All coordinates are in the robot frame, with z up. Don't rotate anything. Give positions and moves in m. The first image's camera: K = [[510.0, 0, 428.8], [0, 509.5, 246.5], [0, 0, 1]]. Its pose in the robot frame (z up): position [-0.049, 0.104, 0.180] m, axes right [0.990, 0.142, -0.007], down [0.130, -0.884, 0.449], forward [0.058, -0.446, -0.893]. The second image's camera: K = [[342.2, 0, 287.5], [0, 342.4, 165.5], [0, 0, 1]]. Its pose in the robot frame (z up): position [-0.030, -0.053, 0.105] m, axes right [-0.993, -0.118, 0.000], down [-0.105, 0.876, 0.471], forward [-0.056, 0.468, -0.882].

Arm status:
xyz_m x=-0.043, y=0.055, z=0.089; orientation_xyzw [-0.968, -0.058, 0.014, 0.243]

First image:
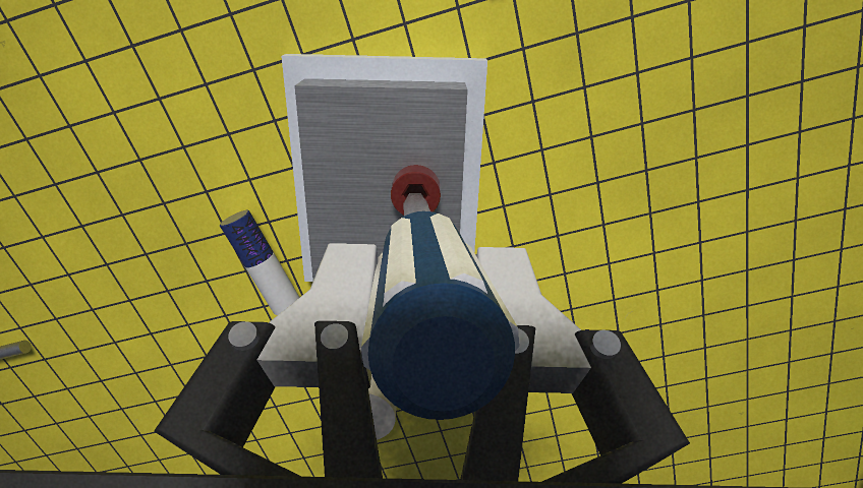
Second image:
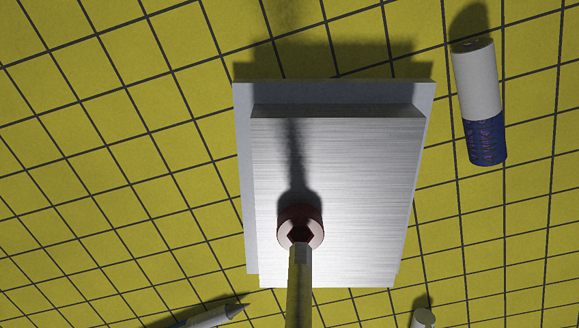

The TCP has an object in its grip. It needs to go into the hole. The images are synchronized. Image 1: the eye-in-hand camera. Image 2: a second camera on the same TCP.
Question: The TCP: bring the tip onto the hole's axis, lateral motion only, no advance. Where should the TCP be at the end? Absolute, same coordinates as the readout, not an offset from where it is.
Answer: x=-0.043, y=0.055, z=0.089
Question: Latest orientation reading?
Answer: [-0.968, -0.058, 0.014, 0.243]
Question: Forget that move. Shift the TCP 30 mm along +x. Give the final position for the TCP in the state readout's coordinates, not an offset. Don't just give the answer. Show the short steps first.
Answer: Now at x=-0.043, y=0.055, z=0.089
Move by x=0.030, y=0.000, z=0.000
x: -0.043 + 0.030 = -0.013
y: 0.055 + 0.000 = 0.055
z: 0.089 + 0.000 = 0.089
Final answer: x=-0.013, y=0.055, z=0.089
